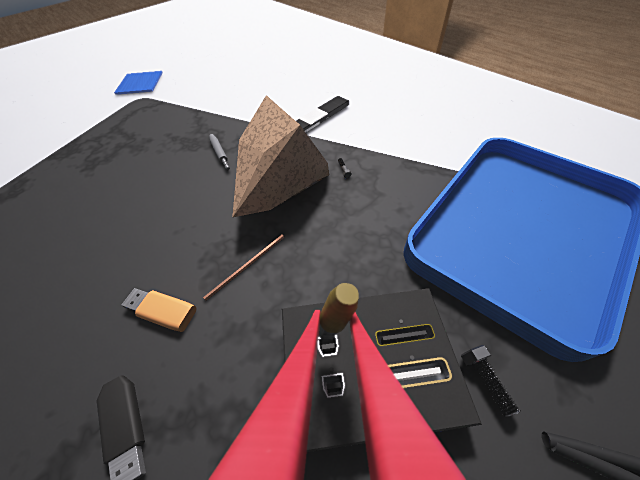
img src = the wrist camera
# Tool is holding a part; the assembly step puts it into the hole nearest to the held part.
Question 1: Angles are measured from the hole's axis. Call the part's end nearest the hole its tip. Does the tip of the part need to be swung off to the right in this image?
Yes.
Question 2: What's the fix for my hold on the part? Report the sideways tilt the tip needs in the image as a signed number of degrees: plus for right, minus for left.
13.1°
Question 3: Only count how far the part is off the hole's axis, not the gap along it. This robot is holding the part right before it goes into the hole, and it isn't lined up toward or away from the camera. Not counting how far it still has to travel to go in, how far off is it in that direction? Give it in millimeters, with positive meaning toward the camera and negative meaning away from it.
-1.1 mm
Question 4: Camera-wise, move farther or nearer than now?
Nearer
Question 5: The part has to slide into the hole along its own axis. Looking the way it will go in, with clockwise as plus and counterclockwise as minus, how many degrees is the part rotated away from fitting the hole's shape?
+8.2°
